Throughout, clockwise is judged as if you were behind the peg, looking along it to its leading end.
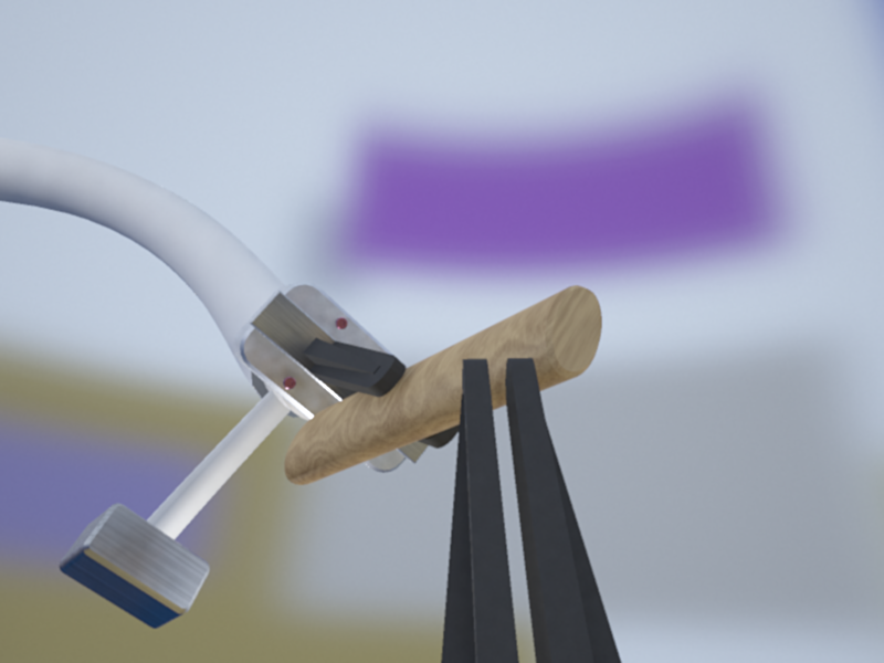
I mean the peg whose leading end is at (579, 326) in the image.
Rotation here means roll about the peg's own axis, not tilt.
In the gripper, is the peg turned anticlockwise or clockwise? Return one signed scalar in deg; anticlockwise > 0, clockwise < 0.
13

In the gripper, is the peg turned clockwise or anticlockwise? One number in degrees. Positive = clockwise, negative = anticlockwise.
-13

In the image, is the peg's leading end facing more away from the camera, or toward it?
Toward
